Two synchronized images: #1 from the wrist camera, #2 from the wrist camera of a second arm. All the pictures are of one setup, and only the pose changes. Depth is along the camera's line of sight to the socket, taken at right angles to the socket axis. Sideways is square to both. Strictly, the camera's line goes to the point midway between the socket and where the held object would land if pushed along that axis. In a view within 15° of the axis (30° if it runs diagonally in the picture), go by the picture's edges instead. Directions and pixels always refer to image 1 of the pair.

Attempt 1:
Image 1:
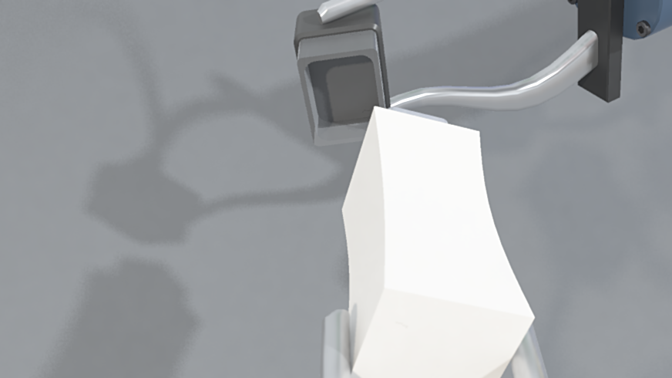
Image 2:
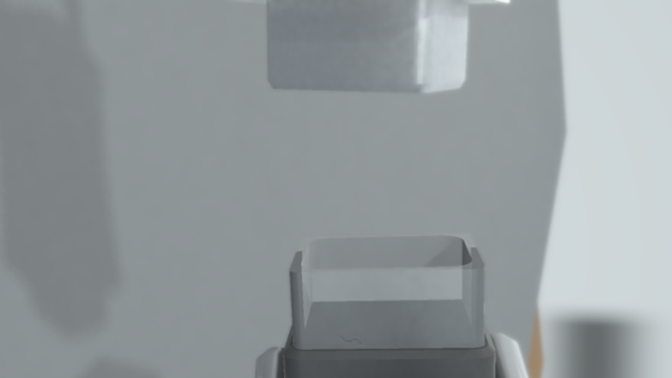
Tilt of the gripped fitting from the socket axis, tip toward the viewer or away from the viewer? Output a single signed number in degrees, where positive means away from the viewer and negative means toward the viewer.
3
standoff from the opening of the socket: 24.1 mm

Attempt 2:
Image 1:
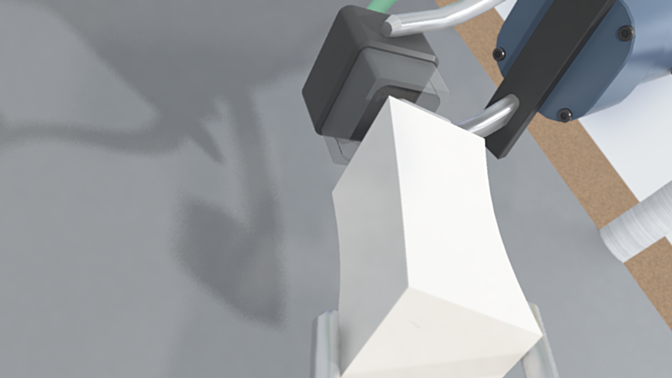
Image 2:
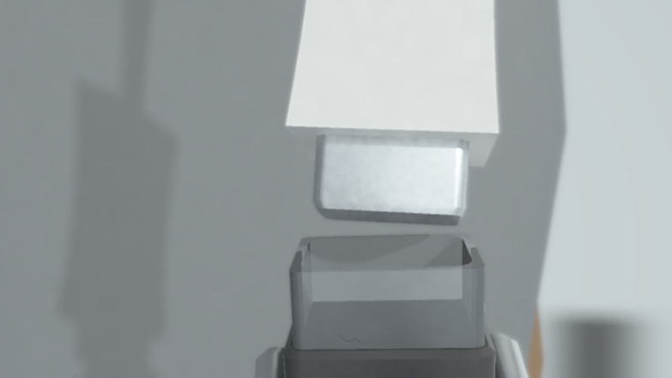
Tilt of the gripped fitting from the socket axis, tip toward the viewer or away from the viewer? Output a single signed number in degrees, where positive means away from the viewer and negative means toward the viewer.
17
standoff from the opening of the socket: 5.2 mm
